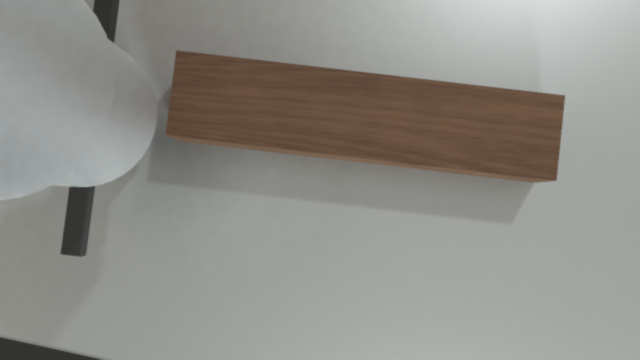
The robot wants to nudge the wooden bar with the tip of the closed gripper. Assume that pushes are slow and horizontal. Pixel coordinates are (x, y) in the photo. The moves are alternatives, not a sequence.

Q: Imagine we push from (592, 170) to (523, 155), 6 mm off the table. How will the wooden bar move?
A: It slides along with almost no turn.

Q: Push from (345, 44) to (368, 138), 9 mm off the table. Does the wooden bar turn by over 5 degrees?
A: No.
